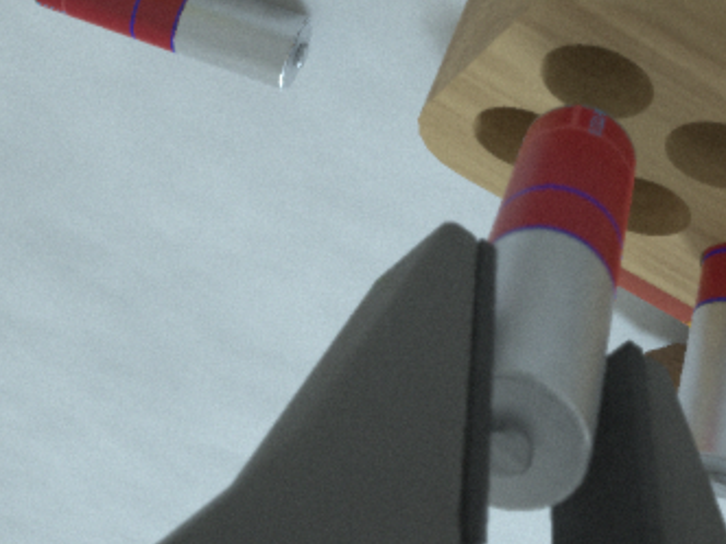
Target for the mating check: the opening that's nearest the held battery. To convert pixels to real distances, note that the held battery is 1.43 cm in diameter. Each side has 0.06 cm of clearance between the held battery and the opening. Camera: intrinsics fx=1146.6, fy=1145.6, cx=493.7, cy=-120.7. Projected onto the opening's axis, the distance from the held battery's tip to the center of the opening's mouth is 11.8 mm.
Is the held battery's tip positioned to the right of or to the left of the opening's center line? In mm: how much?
0 mm
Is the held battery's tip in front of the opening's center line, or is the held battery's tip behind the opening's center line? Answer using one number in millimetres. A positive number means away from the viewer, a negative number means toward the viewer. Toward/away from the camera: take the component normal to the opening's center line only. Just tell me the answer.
-1
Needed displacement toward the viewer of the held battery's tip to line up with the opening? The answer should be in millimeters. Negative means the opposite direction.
-1
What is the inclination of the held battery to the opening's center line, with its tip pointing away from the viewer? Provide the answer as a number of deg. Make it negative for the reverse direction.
29
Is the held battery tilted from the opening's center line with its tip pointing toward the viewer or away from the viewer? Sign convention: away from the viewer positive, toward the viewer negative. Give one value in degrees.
29
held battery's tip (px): [579, 155]
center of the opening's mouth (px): [596, 82]
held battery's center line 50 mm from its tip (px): [504, 443]
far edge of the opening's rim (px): [587, 114]
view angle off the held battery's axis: 29 deg
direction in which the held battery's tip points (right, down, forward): [0.19, -0.25, 0.95]
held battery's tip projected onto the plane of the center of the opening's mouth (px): [600, 81]
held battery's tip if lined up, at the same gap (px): [574, 156]
